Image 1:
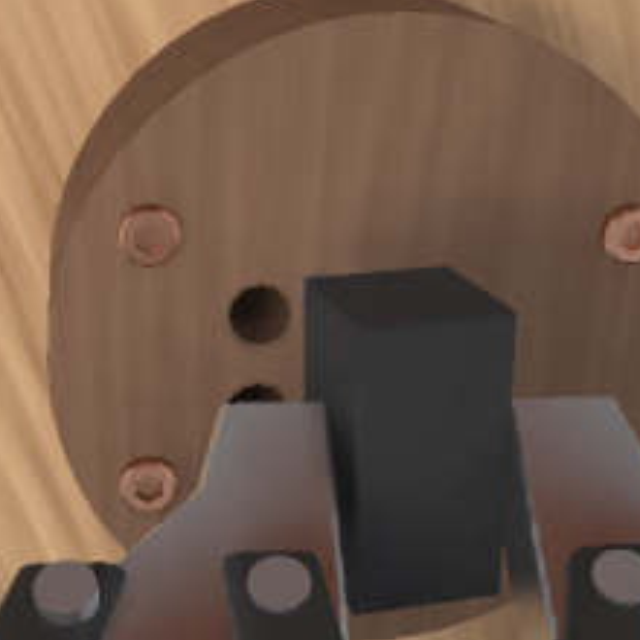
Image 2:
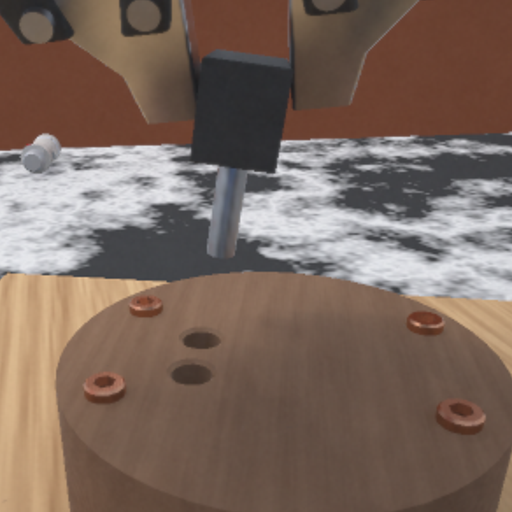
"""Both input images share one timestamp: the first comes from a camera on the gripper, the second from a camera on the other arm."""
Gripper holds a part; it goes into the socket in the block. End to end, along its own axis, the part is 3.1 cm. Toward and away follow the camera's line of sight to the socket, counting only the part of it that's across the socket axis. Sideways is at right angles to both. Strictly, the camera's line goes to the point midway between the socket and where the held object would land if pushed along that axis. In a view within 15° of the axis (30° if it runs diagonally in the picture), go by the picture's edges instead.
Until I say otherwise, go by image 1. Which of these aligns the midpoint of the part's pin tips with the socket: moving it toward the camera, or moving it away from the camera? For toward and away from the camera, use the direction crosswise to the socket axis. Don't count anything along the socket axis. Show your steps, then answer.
Image 1: tip at x=320, y=350, socket at x=259, y=367
Image 2: tip at x=222, y=242, socket at x=196, y=353
Let g be the gap along the axis, d the offset away from image 1's camera, and s the offset to the right in image 1
s ≈ 6.7 mm
In image 1 it looks 0.5 mm out along the axis: 0.38 g + 0.92 d - 0.05 s = 0.5
In image 2 it looks 19.7 mm out along the axis: 0.86 g - 0.49 d + 0.13 s = 19.7
Solving: g = 18.1 mm, d = -6.6 mm
So: away

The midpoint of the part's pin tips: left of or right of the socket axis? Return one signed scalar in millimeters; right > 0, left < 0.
6.7

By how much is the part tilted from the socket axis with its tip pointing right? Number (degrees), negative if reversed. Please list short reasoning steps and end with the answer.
Tip at x=320, y=350
30 mm back along its center line: x=430, y=466
If it were straight, that would be at x=384, y=480
The difference has a component of 47.6 px right
At about 12.46 px/mm, that's 47.6 / 12.46 = 3.8 mm
Its tail end leans asin(3.8 / 30) = 7° that way, so its tip points left
So: -7

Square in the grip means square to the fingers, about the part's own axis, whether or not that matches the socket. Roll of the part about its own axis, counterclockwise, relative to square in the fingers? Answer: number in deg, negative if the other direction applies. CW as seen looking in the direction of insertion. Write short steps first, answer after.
Across its tip, its midline runs from x=298, y=352 to x=341, y=348
Square in the fingers, that would run from x=298, y=352 to x=341, y=348
So it's rolled about 0°
So: 0
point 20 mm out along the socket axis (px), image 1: x=285, y=437
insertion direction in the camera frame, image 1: [-0.11, -0.41, 0.90]
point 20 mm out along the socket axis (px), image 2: x=196, y=248
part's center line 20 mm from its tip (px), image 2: x=239, y=127
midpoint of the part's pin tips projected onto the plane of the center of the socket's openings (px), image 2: x=221, y=331
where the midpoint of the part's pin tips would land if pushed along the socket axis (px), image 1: x=292, y=294

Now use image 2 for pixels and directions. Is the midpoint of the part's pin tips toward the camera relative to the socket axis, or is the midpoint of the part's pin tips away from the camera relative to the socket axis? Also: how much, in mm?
8.2 mm away

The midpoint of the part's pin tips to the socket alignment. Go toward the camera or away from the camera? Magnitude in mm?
8.2 mm toward
